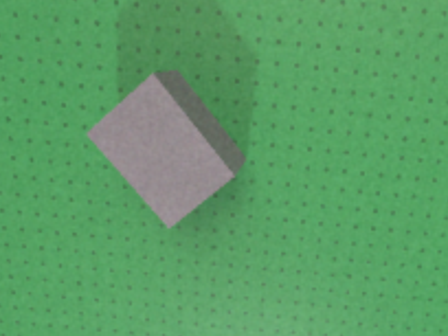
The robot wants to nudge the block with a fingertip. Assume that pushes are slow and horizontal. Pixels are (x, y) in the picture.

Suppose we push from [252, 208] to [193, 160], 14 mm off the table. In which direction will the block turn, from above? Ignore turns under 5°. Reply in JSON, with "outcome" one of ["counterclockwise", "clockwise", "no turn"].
{"outcome": "no turn"}
